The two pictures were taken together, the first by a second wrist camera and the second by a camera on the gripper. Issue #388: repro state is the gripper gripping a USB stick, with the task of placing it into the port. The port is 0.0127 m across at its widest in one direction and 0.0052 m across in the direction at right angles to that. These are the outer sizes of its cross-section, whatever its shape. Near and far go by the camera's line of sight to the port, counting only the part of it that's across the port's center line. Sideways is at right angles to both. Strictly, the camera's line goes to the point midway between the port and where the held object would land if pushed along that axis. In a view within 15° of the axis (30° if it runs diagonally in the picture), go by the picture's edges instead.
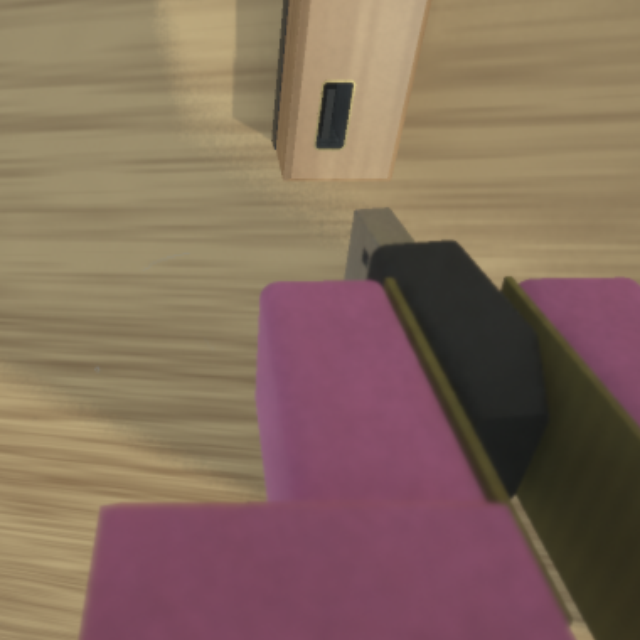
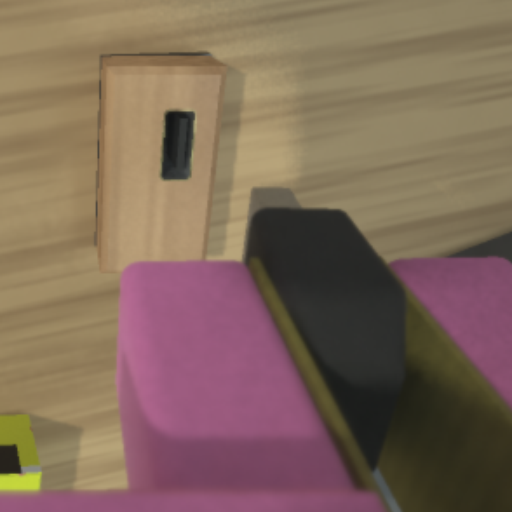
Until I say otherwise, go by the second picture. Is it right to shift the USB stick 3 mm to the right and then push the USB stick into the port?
Not yet. That move goes the wrong way. Swing the USB stick's tail end 5° to the right and 4° toward the top of the picture, pivoting on its tip. Move the USB stick 3 mm to the left. Then slide it straight in.
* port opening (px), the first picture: (334, 116)
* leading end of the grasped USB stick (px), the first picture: (365, 249)
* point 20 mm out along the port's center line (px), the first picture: (357, 170)
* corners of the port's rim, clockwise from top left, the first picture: (324, 82), (354, 82), (343, 148), (315, 148)
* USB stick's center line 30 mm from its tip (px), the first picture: (481, 439)
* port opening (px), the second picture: (177, 145)
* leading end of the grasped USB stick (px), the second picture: (264, 231)
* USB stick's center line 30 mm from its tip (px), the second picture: (339, 399)
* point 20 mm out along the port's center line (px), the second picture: (201, 180)
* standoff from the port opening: 40 mm
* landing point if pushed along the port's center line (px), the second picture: (196, 145)
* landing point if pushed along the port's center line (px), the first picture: (314, 116)

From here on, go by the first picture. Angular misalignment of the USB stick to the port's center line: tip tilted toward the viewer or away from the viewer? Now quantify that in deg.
away, 1°

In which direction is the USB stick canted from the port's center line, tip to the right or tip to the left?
left

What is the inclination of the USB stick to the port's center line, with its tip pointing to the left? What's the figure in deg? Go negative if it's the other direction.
7
